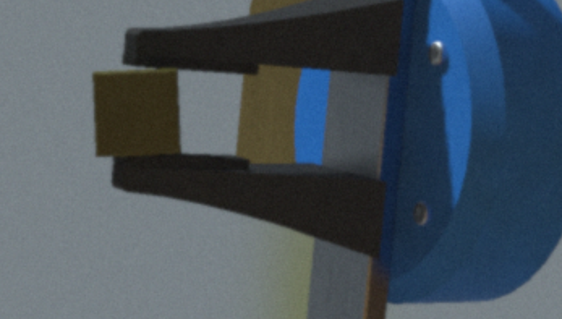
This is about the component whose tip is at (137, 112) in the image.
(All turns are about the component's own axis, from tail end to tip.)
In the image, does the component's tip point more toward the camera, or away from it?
toward
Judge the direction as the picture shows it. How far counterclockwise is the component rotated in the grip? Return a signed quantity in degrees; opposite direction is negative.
8
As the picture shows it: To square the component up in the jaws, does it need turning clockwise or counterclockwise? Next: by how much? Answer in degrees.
clockwise, 8°
